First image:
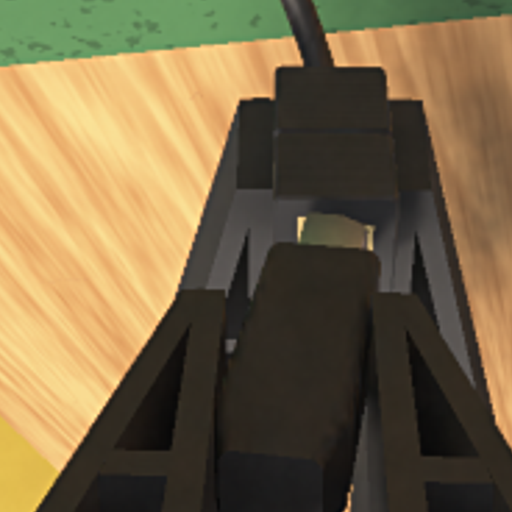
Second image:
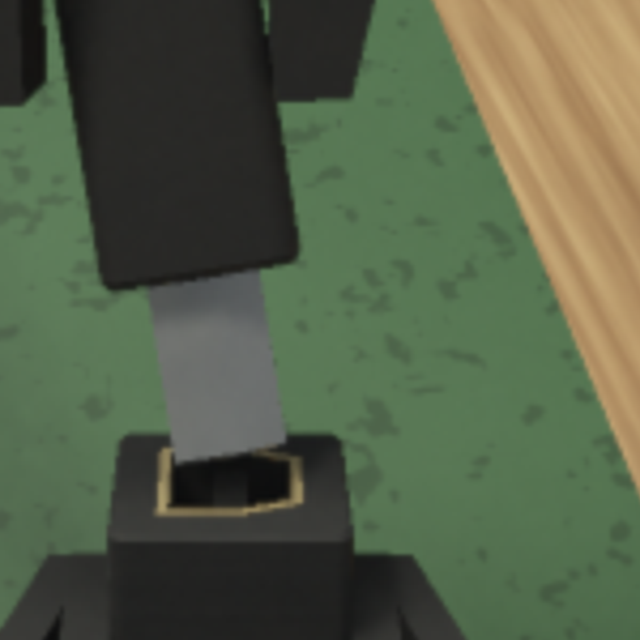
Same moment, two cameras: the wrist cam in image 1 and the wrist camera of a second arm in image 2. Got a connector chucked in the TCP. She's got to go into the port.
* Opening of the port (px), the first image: (334, 248)
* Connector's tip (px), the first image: (336, 242)
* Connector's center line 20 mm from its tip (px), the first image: (314, 327)
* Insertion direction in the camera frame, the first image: [0.01, -0.58, 0.81]
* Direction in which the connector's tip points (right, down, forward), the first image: [0.17, -0.37, 0.91]
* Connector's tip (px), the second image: (231, 446)
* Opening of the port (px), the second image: (230, 480)
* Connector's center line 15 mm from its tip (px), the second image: (195, 224)
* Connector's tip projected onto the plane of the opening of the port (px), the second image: (231, 466)
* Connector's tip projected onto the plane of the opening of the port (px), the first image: (335, 235)
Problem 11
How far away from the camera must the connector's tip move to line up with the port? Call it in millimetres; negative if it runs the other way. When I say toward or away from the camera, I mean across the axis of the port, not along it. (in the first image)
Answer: 2.2
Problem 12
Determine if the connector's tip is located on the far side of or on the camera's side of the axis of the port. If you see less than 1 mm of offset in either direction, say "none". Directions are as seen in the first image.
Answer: Camera's side
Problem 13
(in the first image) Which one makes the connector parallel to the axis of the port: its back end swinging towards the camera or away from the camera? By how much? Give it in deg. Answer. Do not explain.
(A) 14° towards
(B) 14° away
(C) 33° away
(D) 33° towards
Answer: B
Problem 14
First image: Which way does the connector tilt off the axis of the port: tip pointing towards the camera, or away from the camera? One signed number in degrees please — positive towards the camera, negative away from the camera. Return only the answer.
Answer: -14
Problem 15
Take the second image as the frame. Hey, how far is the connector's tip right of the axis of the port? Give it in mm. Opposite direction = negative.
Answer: 0.1
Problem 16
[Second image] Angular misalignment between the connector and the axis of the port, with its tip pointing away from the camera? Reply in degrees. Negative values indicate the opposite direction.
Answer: -13
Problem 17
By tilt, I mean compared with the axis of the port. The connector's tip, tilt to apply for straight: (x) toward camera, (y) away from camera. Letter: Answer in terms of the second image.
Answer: y
